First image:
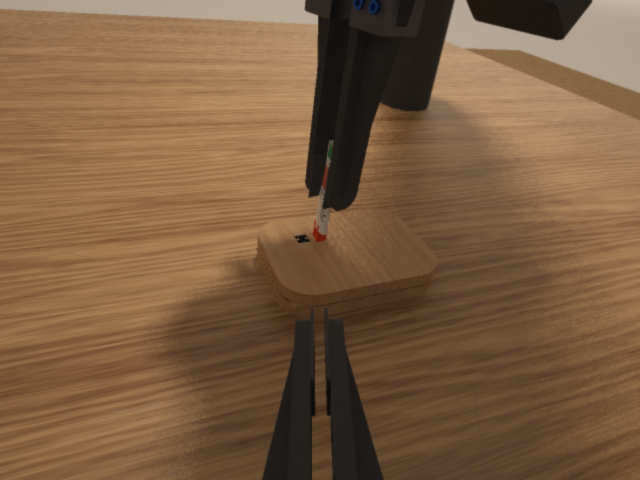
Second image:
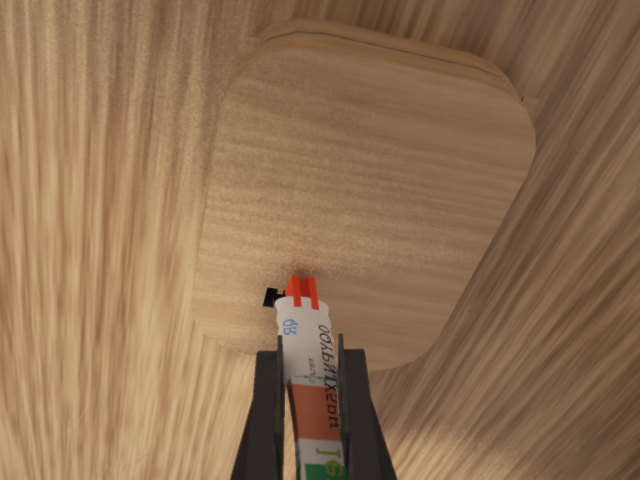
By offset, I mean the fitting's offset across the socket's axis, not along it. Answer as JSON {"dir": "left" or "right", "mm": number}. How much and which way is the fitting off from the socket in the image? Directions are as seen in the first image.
{"dir": "right", "mm": 8.4}
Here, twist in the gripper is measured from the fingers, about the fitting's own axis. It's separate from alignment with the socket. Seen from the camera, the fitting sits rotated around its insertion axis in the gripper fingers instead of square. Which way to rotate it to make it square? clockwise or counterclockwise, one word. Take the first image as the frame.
counterclockwise
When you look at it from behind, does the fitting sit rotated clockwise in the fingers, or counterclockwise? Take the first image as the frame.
clockwise
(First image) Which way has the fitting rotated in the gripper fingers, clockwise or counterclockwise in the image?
Clockwise
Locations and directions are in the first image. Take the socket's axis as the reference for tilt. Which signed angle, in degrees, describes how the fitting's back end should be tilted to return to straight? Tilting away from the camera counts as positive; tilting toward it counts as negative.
+5°
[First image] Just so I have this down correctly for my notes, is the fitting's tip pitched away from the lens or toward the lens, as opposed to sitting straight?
Away
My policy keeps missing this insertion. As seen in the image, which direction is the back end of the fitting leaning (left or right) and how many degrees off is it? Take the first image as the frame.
Right, 2 degrees
